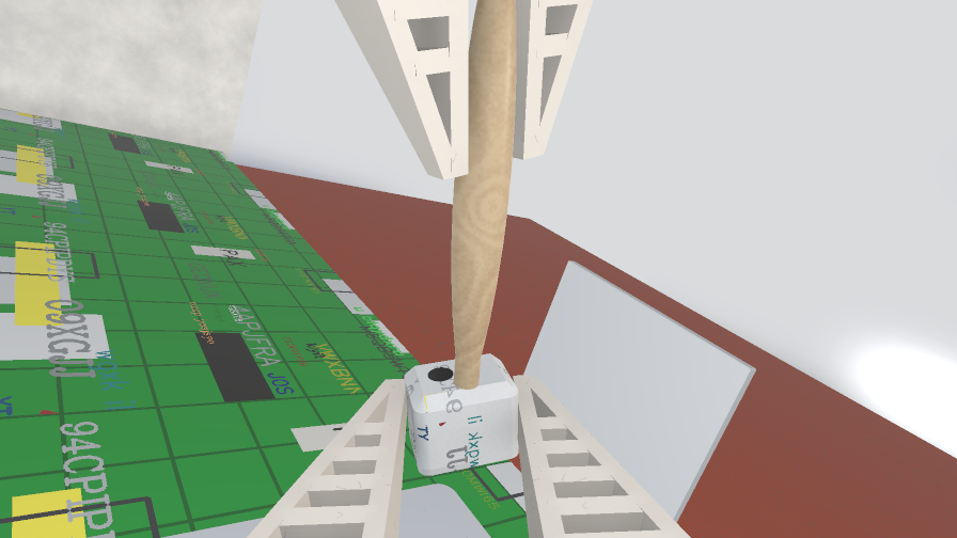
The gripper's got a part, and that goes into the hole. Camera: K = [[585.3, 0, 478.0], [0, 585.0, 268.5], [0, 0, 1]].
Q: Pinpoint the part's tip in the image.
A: [466, 383]
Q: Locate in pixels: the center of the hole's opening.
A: [440, 374]
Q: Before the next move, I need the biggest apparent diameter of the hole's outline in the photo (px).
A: 26
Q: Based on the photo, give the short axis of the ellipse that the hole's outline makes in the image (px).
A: 14
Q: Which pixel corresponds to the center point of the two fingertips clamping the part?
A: [487, 164]
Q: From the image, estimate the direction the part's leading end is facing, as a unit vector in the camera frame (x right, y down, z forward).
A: [-0.08, 0.95, 0.30]
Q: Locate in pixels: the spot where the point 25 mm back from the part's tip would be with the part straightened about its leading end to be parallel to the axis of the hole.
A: [459, 247]
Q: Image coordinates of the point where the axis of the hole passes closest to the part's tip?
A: [439, 359]
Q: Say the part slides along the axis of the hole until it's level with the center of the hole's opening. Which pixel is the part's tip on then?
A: [466, 399]
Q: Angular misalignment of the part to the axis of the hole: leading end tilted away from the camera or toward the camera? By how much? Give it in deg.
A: 3.9° toward
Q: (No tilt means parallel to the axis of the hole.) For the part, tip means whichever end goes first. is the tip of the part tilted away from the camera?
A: no
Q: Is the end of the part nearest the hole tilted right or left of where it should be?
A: left
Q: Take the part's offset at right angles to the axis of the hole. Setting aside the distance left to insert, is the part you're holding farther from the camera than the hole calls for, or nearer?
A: Nearer
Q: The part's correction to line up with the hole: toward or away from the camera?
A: Away
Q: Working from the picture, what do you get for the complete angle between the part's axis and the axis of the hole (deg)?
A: 7.7
